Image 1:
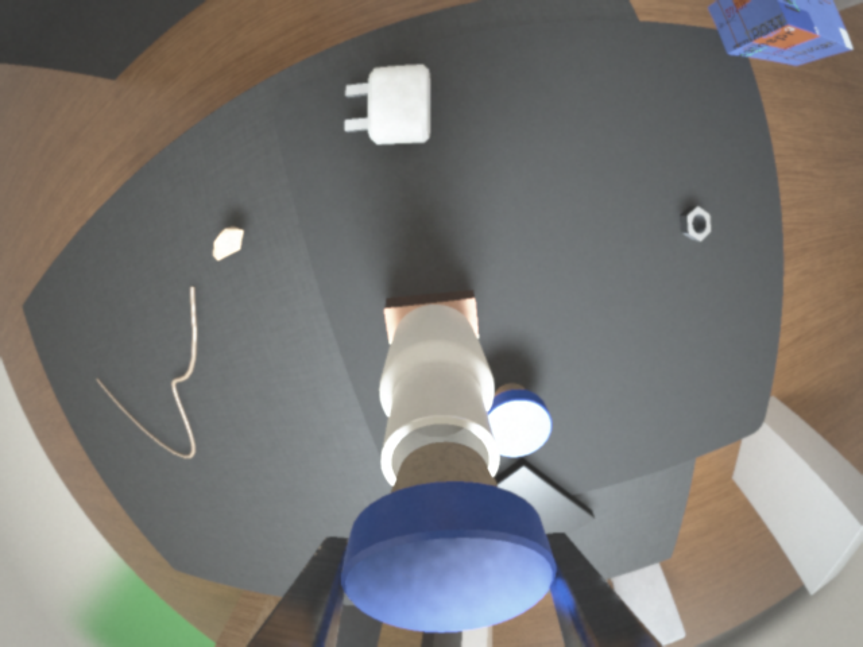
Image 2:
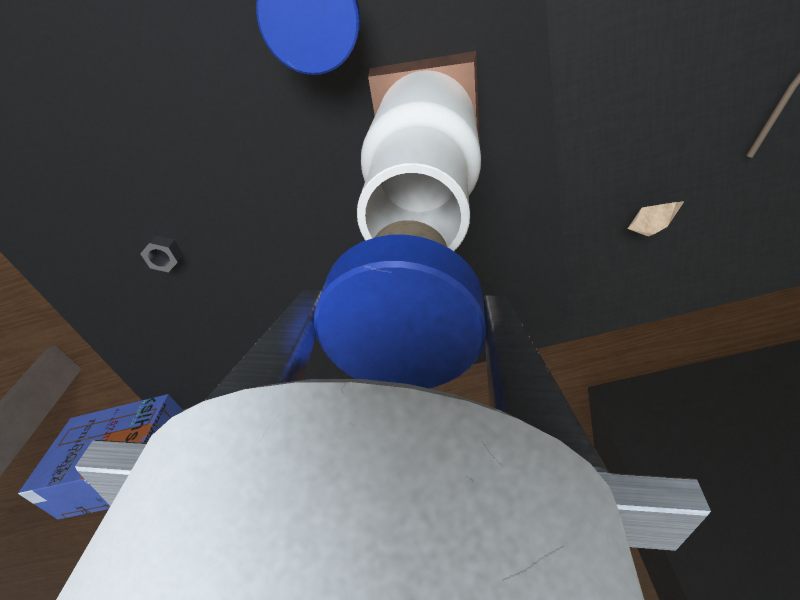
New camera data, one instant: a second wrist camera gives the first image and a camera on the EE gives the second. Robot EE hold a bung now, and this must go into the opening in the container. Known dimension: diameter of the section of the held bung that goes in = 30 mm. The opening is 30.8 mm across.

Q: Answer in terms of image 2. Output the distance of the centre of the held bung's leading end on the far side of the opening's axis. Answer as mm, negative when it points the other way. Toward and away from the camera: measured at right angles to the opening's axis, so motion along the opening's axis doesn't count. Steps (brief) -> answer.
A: Image 2: leading end at (409, 255), opening at (412, 219)
Image 1: leading end at (443, 476), opening at (440, 464)
Let g be the gap along the axis, d the offset away from image 2's camera, and s the offset to the right in image 2
s ≈ 0.5 mm
In image 2 it looks 11.1 mm out along the axis: 0.46 g + 0.89 d = 11.1
In image 1 it looks 3.4 mm out along the axis: 0.65 g - 0.75 d - 0.14 s = 3.4
Solving: g = 12.4 mm, d = 6.1 mm
Final answer: 6.1
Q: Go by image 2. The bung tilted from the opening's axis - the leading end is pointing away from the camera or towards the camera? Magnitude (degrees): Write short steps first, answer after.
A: If it were straight, the bung would be seen about 32° from end-on
It's seen about 32° from end-on
Its tail end leans 32 - 32 = 0°
Final answer: 0 degrees
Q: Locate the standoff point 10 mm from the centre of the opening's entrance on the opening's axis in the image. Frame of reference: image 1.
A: (441, 486)
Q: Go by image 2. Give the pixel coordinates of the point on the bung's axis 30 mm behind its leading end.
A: (400, 318)
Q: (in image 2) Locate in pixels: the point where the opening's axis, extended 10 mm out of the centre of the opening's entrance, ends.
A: (410, 234)
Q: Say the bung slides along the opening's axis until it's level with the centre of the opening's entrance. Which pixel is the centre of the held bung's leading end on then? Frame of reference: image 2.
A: (411, 235)
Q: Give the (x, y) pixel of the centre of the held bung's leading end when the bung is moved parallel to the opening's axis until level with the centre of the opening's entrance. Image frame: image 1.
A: (441, 449)
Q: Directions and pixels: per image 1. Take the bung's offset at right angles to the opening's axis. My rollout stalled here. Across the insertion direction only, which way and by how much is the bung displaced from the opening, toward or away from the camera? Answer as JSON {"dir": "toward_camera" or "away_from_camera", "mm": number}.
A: {"dir": "toward_camera", "mm": 6.0}
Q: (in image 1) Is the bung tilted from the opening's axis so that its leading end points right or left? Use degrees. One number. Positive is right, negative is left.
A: 0
